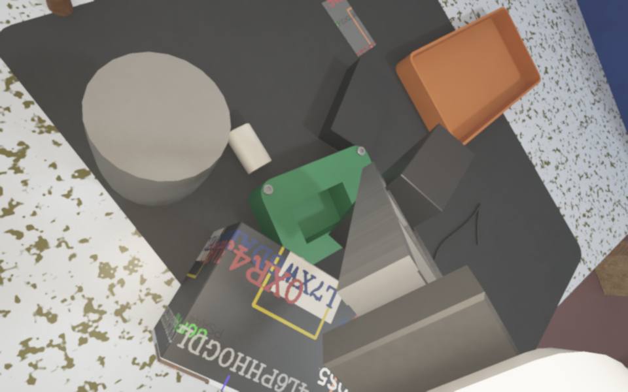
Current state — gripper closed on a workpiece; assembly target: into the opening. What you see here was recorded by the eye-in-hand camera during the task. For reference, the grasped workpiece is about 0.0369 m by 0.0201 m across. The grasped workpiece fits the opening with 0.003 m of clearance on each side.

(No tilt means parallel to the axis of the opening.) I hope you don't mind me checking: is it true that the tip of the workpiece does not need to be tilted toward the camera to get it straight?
No
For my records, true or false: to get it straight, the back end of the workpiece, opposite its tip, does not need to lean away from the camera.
False
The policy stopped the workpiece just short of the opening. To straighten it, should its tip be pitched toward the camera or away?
Its tip should be pitched toward the camera.
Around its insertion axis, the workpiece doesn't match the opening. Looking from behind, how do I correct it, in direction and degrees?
Clockwise by 19.8°
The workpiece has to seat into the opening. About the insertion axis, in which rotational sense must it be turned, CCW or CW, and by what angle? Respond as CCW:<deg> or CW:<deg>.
CW:19.8
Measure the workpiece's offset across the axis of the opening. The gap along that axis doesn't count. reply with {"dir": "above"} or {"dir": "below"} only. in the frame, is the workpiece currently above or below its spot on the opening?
{"dir": "below"}
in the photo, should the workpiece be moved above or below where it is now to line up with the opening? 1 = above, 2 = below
1
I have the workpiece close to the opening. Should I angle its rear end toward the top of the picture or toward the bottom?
Bottom
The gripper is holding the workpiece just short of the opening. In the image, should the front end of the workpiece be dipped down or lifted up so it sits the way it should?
up
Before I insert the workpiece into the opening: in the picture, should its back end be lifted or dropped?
Dropped
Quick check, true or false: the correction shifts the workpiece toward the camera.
True
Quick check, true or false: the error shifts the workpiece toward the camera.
False
